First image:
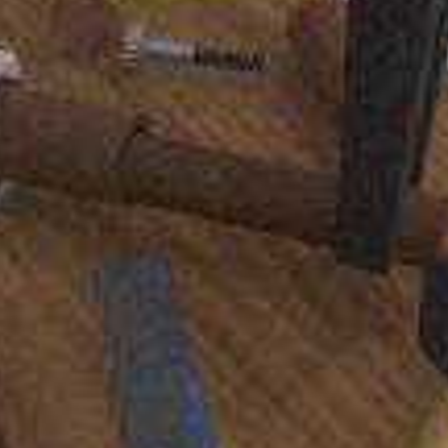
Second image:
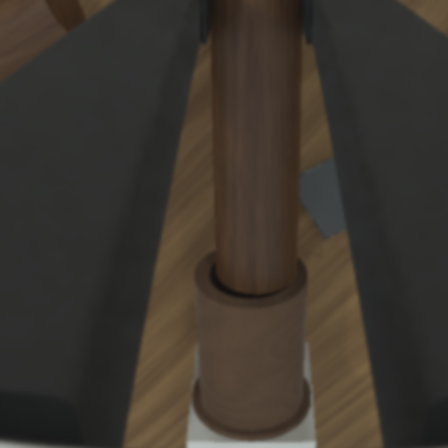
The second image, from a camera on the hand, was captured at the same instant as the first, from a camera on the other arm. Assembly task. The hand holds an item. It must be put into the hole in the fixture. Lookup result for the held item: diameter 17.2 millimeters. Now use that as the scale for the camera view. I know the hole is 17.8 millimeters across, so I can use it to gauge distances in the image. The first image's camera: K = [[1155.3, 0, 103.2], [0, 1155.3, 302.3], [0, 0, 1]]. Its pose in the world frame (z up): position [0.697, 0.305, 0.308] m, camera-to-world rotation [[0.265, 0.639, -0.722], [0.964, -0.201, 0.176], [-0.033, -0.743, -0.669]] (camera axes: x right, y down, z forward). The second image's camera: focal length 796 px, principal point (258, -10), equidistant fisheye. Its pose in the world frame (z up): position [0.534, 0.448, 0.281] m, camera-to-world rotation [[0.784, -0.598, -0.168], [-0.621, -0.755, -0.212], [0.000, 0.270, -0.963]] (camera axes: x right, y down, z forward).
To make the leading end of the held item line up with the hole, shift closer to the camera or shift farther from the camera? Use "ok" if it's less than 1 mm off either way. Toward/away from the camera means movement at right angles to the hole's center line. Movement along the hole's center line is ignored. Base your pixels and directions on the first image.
ok
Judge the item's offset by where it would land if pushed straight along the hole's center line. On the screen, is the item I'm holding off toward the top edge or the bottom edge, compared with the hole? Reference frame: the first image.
bottom
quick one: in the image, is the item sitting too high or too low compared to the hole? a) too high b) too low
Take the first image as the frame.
b
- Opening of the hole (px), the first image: (134, 160)
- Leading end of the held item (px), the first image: (133, 166)
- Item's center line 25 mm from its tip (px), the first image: (229, 187)
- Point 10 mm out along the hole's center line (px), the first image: (172, 168)
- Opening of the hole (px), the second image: (250, 273)
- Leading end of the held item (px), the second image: (256, 269)
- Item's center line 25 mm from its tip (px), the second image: (256, 168)
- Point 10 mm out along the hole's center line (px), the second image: (250, 235)
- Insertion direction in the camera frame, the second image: [0.00, 0.96, 0.27]
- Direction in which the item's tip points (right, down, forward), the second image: [0.00, 0.96, 0.27]
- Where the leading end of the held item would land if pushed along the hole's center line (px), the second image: (256, 270)
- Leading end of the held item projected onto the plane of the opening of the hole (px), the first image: (132, 166)
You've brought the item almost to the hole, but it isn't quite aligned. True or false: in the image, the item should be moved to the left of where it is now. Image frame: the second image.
True
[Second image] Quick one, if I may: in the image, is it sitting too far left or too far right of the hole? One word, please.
right
